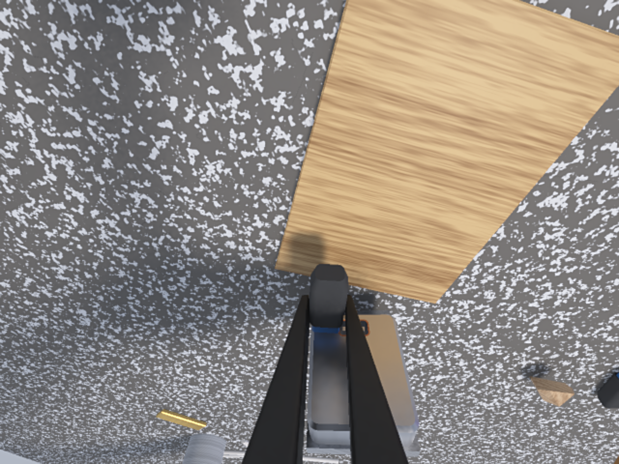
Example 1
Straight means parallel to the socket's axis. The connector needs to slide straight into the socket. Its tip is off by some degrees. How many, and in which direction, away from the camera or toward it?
5 degrees, away from the camera.

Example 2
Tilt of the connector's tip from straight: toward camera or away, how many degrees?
Away, 5°

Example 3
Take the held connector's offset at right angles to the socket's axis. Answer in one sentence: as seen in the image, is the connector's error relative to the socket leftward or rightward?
Its error is leftward.

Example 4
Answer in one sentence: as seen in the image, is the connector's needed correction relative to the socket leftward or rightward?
Its needed correction is rightward.

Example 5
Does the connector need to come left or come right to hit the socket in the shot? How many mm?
Right, 14 mm

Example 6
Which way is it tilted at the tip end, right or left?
left
